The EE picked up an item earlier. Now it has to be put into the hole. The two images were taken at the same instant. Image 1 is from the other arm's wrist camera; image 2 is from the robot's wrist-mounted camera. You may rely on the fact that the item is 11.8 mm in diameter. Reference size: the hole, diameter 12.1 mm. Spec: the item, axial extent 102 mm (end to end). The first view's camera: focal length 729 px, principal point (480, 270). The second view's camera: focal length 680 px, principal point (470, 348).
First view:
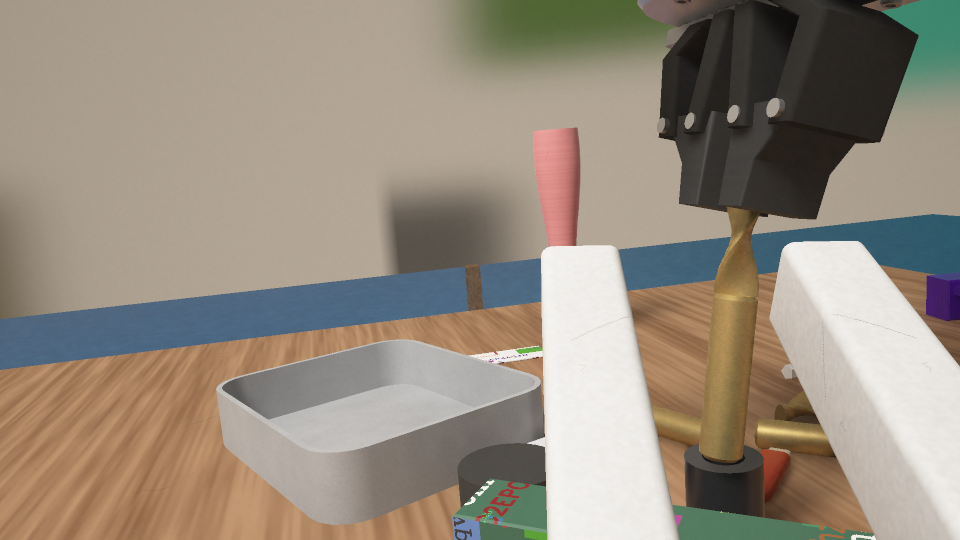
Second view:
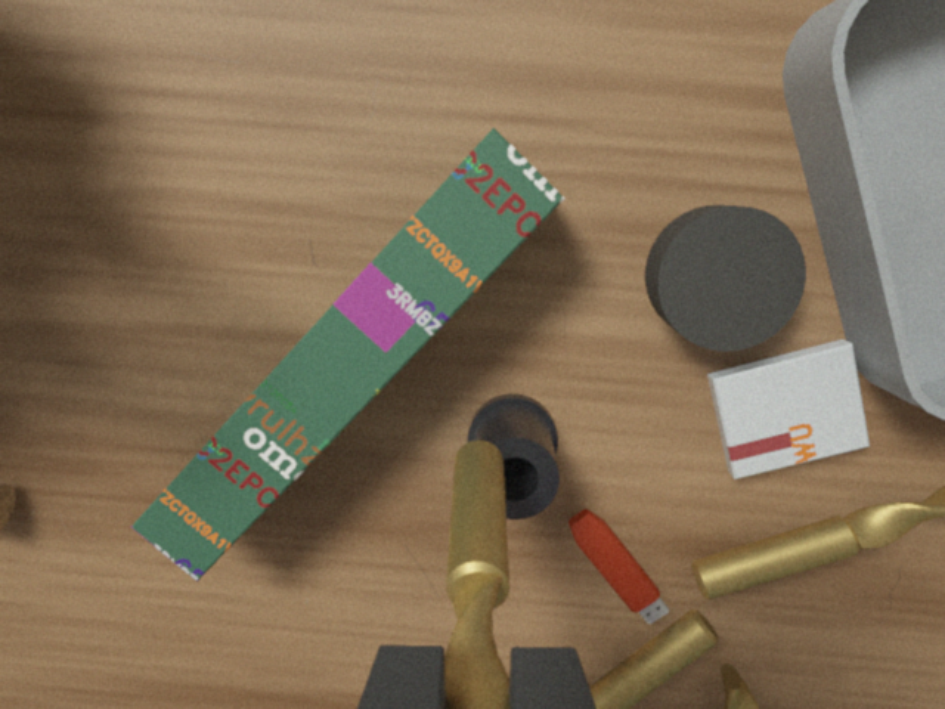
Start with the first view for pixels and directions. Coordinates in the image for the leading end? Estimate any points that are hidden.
(720, 457)
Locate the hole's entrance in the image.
(723, 456)
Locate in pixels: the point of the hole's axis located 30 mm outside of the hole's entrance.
(720, 359)
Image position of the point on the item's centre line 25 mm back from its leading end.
(728, 369)
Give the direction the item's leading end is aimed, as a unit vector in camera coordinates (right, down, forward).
[-0.06, 0.99, 0.09]
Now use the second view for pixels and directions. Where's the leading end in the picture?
(478, 459)
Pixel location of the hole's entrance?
(515, 479)
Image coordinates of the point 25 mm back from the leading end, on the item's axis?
(478, 521)
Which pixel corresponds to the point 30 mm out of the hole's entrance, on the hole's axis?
(518, 538)
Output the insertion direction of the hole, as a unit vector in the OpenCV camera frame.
[0.04, -0.23, 0.97]
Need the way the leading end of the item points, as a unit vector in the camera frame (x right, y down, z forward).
[0.01, -0.37, 0.93]
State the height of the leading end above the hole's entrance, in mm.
4.9
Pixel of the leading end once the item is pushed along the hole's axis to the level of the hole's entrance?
(479, 451)
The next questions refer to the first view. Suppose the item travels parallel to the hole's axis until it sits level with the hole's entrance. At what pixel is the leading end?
(720, 473)
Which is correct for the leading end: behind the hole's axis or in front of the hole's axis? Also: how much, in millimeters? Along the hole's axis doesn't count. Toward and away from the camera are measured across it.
11.6 mm in front
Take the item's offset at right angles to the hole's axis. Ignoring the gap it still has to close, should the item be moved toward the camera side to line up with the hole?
No
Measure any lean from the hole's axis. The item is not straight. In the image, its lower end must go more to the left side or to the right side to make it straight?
right
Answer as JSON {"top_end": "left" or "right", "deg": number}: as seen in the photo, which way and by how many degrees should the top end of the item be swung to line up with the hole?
{"top_end": "left", "deg": 7}
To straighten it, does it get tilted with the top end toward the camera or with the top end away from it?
Top toward
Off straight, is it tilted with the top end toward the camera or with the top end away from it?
Top away
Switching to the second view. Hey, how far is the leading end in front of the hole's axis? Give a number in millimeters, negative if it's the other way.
7.4
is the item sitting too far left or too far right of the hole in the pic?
too far left
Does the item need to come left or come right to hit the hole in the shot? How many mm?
Right, 9.0 mm
